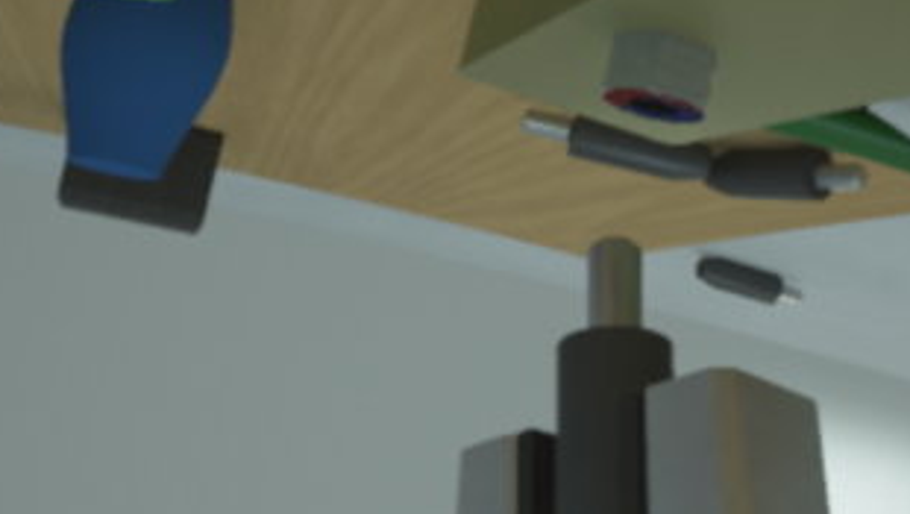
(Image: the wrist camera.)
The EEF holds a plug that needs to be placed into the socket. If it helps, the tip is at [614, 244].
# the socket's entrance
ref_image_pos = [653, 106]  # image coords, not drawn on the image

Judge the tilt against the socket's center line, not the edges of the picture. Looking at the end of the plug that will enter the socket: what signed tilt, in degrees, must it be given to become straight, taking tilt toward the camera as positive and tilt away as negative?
18°
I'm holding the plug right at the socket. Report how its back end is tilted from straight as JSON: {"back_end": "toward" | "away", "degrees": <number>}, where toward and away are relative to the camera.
{"back_end": "toward", "degrees": 18}
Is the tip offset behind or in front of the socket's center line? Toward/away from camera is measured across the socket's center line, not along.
in front
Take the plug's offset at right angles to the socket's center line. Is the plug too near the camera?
Yes
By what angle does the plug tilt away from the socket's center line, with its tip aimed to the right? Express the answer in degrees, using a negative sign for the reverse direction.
-12
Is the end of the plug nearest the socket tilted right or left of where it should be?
left
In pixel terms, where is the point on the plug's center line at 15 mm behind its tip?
[615, 387]
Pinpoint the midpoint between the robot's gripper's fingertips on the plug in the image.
[628, 429]
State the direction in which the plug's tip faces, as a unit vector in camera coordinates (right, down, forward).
[0.00, -0.97, 0.23]
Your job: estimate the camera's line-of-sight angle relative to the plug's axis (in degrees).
64
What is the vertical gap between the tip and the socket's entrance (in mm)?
17.4
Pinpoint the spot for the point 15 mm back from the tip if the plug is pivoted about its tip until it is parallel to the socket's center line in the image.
[581, 392]
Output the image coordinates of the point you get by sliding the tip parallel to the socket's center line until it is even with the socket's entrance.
[651, 80]
